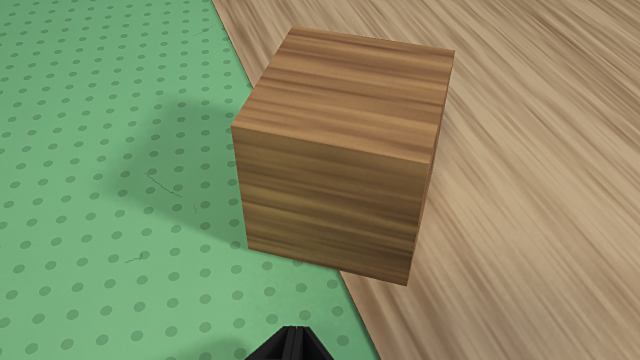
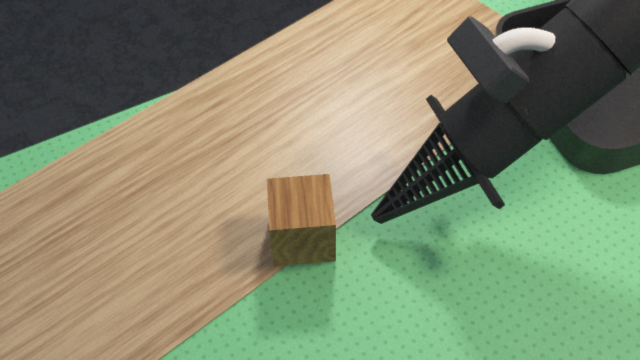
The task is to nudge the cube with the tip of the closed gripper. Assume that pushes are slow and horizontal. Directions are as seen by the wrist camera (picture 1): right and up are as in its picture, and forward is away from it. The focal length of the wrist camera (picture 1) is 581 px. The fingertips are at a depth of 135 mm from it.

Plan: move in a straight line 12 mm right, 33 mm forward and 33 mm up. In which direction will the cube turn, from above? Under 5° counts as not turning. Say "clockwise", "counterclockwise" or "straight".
straight

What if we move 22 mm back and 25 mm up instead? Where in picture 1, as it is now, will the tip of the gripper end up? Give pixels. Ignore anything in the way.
(291, 251)
